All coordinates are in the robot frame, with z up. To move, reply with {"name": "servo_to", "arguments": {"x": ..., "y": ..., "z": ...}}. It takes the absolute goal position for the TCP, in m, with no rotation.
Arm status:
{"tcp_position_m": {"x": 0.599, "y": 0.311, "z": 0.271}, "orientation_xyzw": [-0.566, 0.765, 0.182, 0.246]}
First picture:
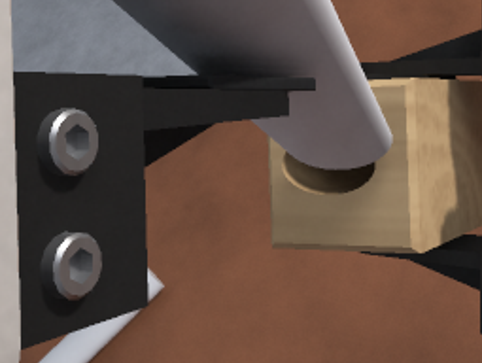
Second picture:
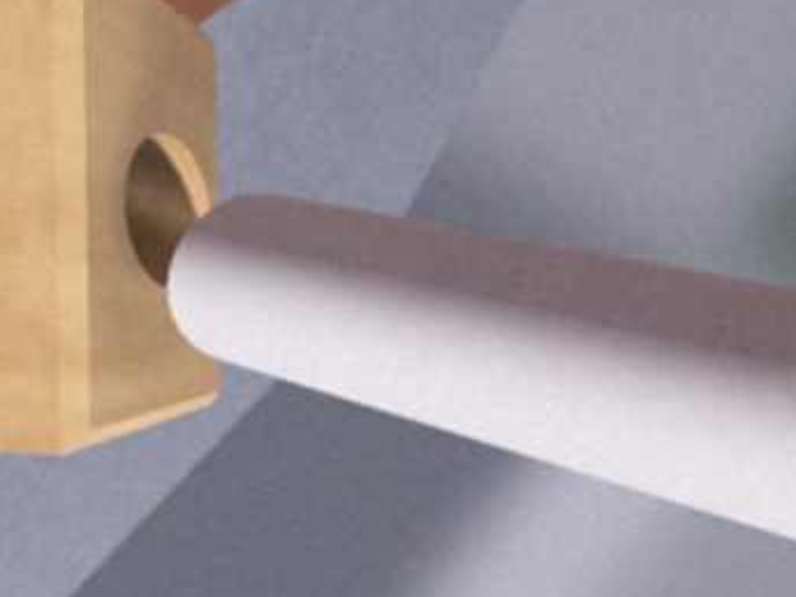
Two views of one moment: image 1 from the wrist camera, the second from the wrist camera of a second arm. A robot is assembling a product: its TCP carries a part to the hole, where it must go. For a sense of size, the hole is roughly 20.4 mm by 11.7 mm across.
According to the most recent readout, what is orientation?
[-0.566, 0.765, 0.182, 0.246]

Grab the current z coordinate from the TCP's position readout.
0.271

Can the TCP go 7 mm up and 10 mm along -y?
{"name": "servo_to", "arguments": {"x": 0.599, "y": 0.301, "z": 0.278}}
